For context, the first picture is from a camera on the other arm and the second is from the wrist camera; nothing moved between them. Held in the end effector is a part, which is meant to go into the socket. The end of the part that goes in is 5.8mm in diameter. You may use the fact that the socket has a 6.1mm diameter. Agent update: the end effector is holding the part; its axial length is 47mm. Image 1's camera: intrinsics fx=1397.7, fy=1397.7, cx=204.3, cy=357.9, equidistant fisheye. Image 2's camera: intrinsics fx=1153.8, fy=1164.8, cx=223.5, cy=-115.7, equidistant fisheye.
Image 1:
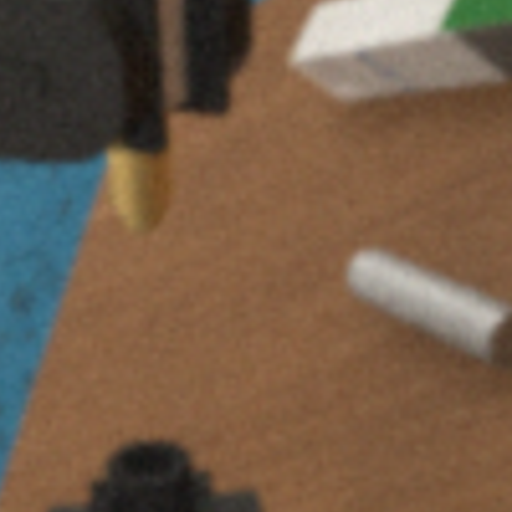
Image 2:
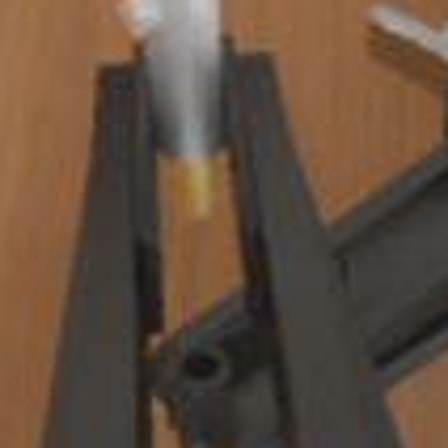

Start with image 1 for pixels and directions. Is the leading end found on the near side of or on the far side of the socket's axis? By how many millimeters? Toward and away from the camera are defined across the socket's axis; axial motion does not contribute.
3.0 mm to the near side
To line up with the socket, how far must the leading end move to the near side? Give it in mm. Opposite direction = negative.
-3.0
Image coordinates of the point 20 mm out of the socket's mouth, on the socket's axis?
[134, 289]
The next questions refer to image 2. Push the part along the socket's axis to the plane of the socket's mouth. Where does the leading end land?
[208, 350]
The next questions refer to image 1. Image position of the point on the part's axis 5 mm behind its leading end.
[141, 178]
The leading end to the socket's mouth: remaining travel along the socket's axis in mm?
27.8 mm
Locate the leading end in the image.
[144, 227]
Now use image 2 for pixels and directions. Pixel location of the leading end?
[197, 216]
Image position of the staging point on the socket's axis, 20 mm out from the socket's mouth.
[189, 271]
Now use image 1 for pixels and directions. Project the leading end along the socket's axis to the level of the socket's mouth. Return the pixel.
[164, 474]
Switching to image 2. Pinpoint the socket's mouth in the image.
[198, 365]
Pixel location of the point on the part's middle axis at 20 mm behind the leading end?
[187, 97]
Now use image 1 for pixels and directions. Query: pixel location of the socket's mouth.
[148, 460]
